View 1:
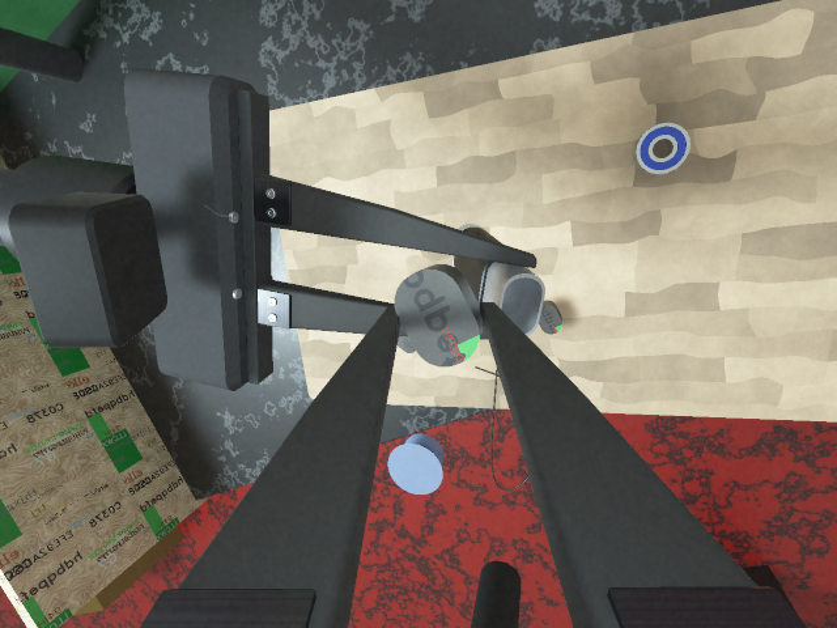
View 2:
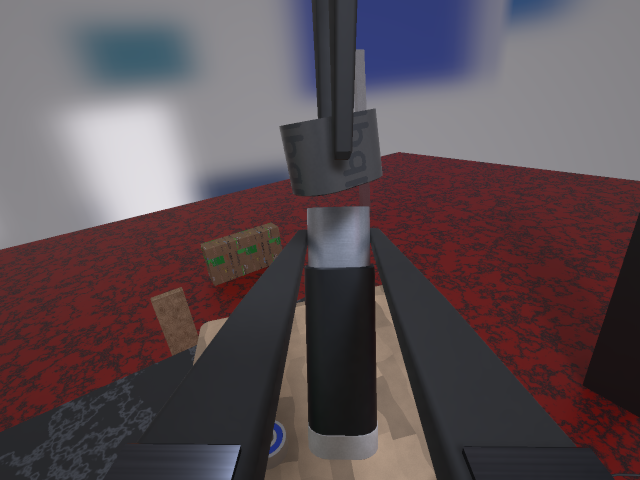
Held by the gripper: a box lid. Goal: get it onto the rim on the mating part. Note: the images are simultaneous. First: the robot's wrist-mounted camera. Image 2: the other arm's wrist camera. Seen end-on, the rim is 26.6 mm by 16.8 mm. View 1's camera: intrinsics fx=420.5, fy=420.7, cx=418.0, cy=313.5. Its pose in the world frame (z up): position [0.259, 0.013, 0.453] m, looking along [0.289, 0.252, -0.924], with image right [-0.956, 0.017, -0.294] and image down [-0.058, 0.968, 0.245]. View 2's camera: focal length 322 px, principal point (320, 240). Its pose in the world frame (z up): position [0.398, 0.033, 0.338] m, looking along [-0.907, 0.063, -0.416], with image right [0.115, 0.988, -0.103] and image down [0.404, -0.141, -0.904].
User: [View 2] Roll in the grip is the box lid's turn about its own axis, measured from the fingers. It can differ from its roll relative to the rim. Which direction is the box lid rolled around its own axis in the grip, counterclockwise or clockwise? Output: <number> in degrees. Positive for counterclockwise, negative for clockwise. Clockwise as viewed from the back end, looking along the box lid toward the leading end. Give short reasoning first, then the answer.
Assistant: Across its leading end, its midline runs from (298, 196) to (372, 172)
Square in the fingers, that would run from (291, 193) to (383, 174)
So it's rolled about 26° counterclockwise
So: 26
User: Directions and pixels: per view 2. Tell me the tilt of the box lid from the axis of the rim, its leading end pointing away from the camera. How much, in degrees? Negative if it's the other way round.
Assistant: 18
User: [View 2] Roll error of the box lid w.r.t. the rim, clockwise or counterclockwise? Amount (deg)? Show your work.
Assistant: Across its leading end, its midline runs from (298, 196) to (372, 172)
Matched to the rim, that would run from (291, 191) to (385, 175)
So it's rolled about 36° counterclockwise
So: counterclockwise, 36 deg
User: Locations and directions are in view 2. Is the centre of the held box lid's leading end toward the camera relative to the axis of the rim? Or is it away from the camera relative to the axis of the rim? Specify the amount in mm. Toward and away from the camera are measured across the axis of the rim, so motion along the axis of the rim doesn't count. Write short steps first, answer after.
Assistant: View 2: leading end at (338, 183), rim at (338, 207)
View 1: leading end at (446, 307), rim at (520, 307)
Let g be the gap along the axis, d the offset away from view 2's camera, and s the offset to the right in view 2
s ≈ 0.3 mm
In view 2 it looks 8.1 mm out along the axis: 1.0 g - 0.06 d = 8.1
In view 1 it looks -17.0 mm out along the axis: 0.46 g + 0.68 d + 0.58 s = -17.0
Solving: g = 6.3 mm, d = -29.5 mm
So: toward, 29.5 mm
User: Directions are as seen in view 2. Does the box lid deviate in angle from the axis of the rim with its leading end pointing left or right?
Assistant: right
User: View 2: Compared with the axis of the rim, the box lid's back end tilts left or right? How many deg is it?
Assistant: left, 7 deg
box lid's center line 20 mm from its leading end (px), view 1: (436, 318)
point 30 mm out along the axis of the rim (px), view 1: (550, 340)
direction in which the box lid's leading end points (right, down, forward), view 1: [0.22, -0.19, 0.96]
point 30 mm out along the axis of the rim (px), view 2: (336, 136)
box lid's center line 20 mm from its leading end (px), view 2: (328, 120)
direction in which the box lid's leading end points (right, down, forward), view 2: [0.17, 0.92, 0.34]
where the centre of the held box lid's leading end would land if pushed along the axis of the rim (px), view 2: (338, 203)
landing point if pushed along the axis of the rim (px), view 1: (444, 301)
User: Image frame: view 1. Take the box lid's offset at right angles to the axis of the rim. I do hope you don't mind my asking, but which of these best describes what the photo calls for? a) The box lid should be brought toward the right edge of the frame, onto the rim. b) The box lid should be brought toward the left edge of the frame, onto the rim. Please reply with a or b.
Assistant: a
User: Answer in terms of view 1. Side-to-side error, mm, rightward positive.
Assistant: -29.5 mm
